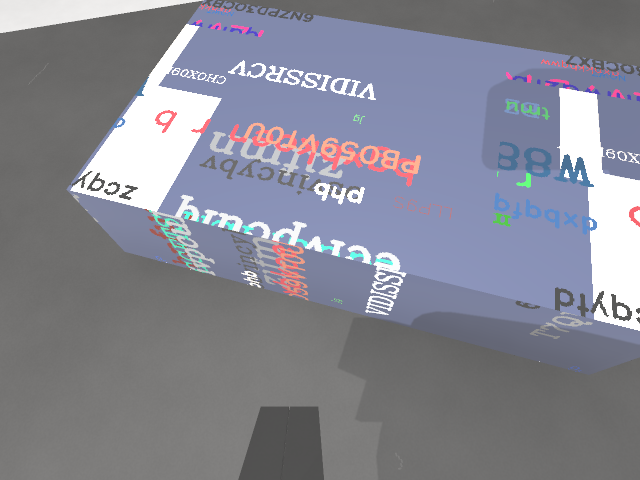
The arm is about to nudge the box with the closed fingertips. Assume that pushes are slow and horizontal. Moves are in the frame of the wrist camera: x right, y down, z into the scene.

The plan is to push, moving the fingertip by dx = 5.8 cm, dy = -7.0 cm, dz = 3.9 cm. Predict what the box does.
It slides, and turns counterclockwise by about 20° (seen from above).

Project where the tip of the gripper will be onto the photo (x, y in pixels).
(450, 196)

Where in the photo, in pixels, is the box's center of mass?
(373, 162)
